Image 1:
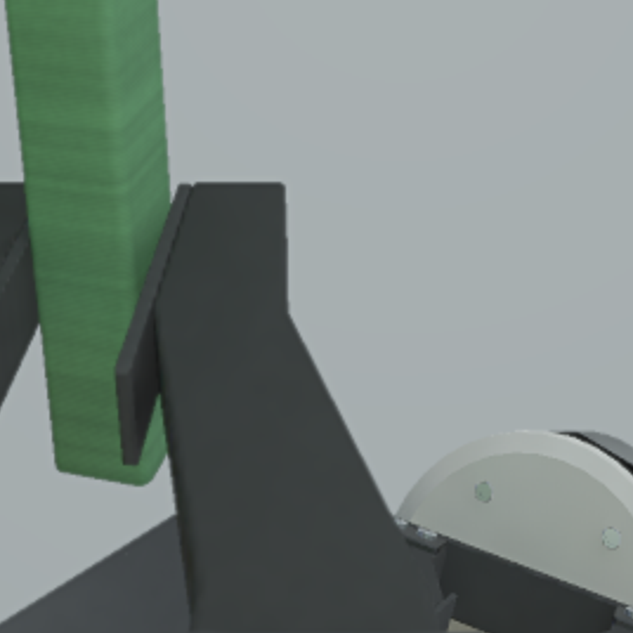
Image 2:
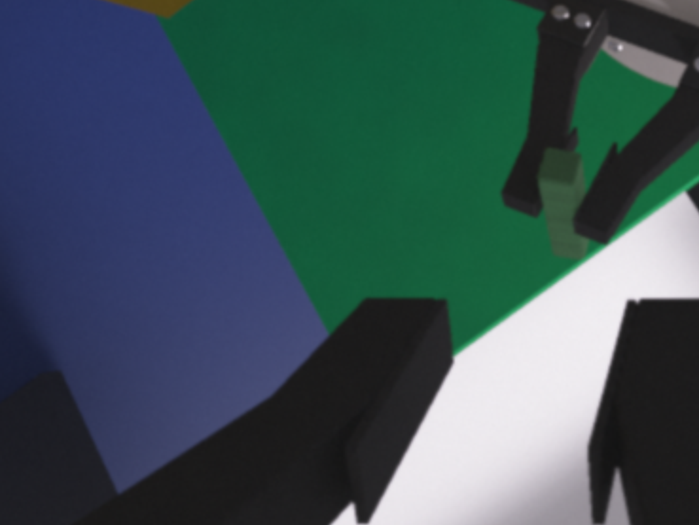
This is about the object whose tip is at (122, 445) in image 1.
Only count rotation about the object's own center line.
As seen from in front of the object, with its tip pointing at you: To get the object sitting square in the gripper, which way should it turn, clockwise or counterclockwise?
clockwise

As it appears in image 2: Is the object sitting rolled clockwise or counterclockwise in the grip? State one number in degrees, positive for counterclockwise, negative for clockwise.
13

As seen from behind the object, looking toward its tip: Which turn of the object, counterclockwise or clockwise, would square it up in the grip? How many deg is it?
13 degrees counterclockwise
